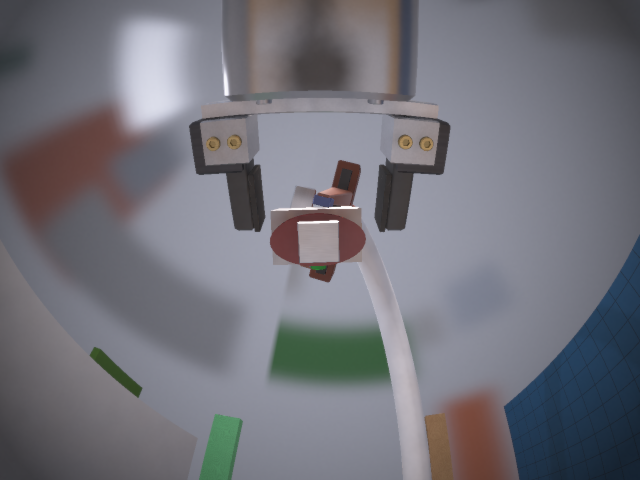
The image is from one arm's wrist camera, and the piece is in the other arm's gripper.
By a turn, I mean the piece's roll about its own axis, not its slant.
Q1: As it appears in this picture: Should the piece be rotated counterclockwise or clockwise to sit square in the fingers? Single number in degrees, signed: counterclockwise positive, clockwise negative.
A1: -16

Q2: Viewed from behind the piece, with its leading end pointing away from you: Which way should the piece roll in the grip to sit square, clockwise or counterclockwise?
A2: counterclockwise
